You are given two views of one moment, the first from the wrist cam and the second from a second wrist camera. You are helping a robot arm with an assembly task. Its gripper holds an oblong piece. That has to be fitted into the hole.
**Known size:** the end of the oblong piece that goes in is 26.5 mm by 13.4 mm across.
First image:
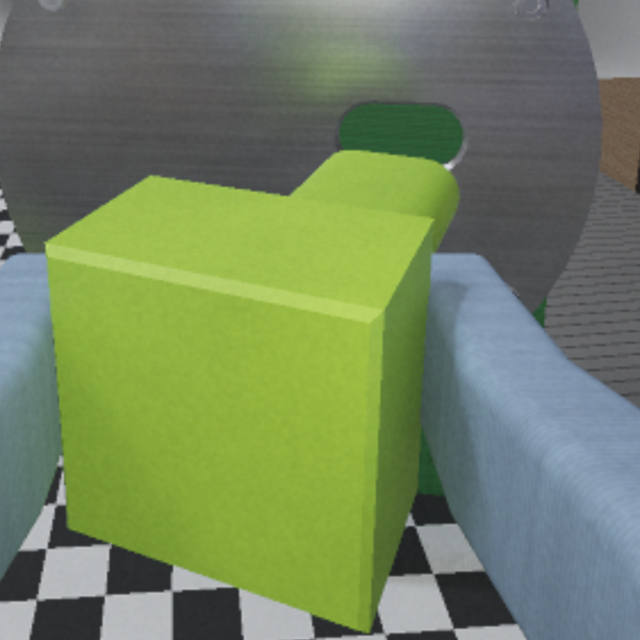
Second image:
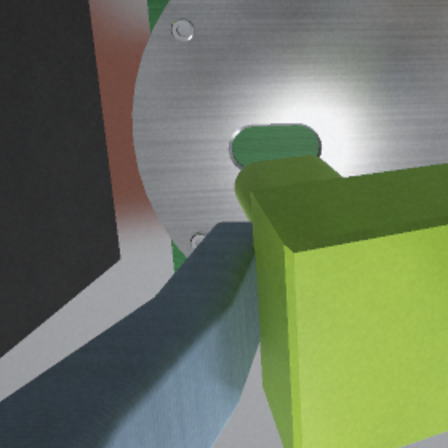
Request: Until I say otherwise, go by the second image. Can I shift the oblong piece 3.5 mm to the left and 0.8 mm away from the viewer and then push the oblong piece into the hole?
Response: Not yet. Tilt the oblong piece's rear end 15° to the left and 4° away from the viewer, pivoting on its tip. Then make that move, and slide it straight in.
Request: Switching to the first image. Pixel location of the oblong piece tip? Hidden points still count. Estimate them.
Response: (389, 186)
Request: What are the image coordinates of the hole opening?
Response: (400, 137)
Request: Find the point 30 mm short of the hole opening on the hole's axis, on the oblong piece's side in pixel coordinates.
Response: (408, 182)
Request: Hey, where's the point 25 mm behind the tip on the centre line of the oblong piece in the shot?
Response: (351, 237)
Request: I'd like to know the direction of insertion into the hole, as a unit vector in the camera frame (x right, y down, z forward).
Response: [0.13, -0.26, 0.96]
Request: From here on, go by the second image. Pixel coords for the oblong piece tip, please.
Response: (283, 181)
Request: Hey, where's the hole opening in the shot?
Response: (275, 148)
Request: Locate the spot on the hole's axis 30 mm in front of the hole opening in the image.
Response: (270, 179)
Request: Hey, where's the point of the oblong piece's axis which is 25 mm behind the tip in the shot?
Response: (309, 213)
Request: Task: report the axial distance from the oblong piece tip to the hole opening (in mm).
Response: 32.0 mm
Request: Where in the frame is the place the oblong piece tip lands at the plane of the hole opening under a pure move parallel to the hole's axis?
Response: (286, 147)
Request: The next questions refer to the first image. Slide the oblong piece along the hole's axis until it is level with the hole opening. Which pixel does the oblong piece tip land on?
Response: (384, 137)
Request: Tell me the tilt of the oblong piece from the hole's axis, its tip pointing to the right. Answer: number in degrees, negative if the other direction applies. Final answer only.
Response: 16
